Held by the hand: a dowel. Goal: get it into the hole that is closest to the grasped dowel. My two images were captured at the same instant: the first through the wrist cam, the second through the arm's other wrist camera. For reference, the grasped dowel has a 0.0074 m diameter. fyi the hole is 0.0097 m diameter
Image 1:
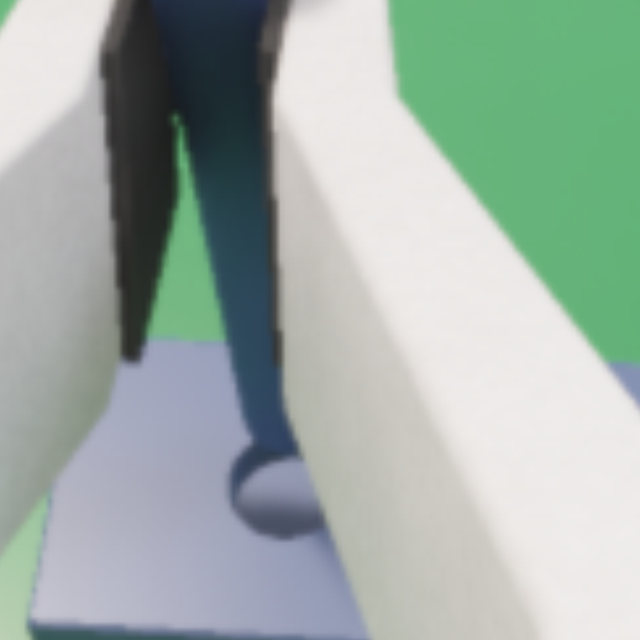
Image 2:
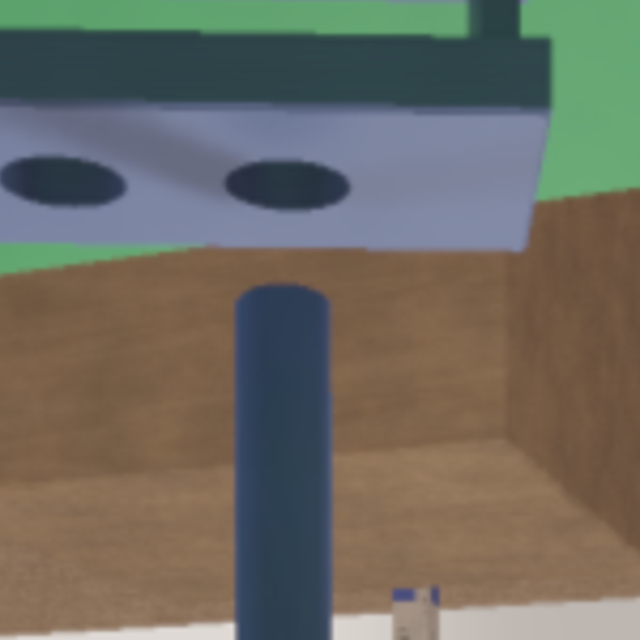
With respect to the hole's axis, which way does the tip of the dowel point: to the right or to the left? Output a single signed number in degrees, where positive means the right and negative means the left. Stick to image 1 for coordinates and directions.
1

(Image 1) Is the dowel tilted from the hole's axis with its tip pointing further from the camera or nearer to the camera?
further

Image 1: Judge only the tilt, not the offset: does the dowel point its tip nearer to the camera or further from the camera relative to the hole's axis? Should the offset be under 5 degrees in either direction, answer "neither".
neither

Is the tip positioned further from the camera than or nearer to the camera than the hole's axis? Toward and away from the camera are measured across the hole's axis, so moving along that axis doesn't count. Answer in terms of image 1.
further

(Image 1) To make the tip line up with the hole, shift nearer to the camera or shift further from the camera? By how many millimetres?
nearer, 2 mm

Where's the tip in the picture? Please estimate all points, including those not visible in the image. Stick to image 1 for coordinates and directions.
[289, 411]

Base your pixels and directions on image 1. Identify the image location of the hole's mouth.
[287, 483]

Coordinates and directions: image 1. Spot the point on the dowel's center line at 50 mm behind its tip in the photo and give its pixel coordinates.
[226, 53]

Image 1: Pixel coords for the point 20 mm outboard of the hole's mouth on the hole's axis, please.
[270, 362]

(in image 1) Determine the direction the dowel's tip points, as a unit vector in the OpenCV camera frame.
[0.03, 0.57, 0.82]

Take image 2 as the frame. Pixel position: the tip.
[283, 300]

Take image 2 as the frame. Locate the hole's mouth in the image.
[287, 186]

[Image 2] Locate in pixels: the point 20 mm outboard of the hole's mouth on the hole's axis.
[286, 446]

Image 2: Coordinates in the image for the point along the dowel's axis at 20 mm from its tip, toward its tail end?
[283, 554]

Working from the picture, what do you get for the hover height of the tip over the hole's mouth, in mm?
8 mm

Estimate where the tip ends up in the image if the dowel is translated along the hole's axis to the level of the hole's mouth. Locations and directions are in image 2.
[283, 198]

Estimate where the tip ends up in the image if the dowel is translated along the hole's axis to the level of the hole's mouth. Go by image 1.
[295, 458]
